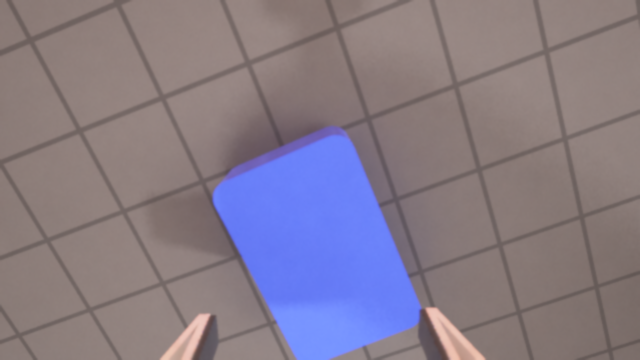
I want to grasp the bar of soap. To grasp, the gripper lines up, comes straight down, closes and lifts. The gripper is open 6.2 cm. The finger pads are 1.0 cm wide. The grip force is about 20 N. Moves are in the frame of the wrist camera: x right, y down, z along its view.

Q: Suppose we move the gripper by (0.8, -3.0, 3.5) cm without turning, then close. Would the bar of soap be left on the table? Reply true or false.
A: true
